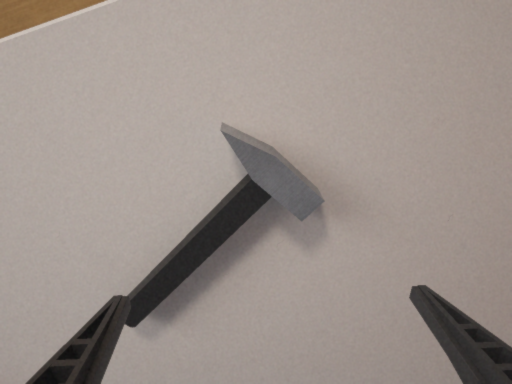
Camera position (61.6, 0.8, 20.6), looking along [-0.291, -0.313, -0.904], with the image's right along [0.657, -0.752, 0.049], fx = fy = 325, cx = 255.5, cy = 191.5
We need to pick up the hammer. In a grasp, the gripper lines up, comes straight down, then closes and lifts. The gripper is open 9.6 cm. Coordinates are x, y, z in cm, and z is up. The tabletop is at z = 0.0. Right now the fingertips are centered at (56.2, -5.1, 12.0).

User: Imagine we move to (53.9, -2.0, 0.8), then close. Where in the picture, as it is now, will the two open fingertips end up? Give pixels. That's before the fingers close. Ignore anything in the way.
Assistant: (121, 170) and (270, 168)

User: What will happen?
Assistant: A finger hits the hammer on the way in.
